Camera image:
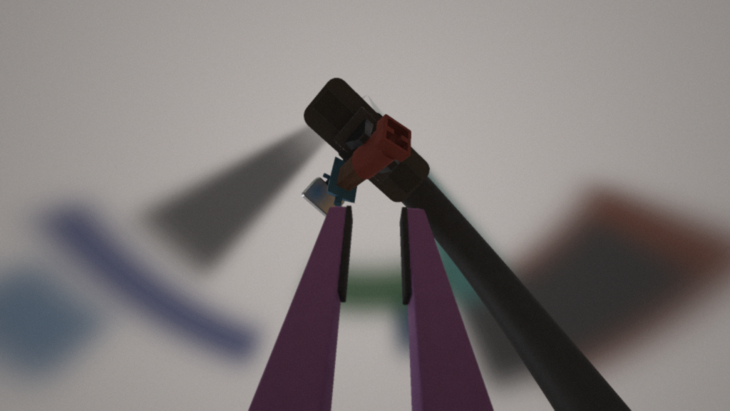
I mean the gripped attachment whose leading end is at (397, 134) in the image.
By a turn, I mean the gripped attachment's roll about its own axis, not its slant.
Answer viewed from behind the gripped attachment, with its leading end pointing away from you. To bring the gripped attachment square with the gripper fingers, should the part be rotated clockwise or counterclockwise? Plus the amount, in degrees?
Counterclockwise, 19°
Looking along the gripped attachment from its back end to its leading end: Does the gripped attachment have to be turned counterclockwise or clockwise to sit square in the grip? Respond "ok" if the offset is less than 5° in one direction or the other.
Counterclockwise
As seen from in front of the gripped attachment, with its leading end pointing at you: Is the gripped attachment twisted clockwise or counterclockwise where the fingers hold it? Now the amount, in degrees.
Counterclockwise, 19°
